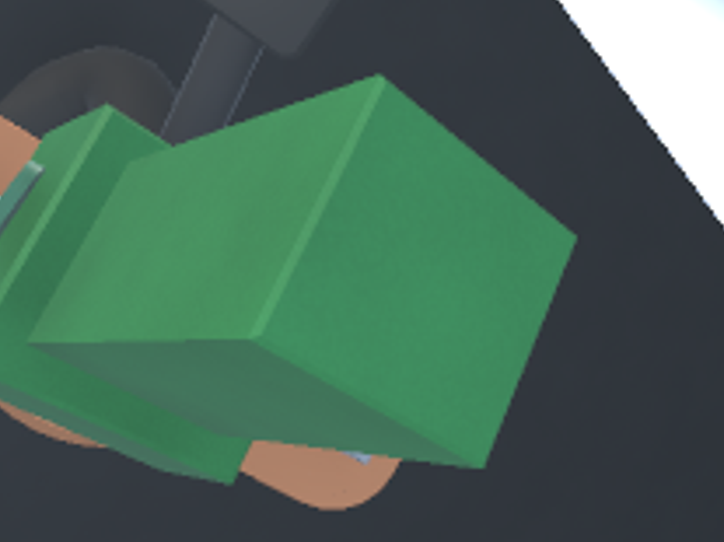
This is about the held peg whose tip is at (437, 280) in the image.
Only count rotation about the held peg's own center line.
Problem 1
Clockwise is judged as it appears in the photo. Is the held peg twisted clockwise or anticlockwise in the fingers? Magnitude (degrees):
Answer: anticlockwise, 4°

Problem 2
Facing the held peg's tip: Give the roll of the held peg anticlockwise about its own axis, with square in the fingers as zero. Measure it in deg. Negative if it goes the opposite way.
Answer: 4
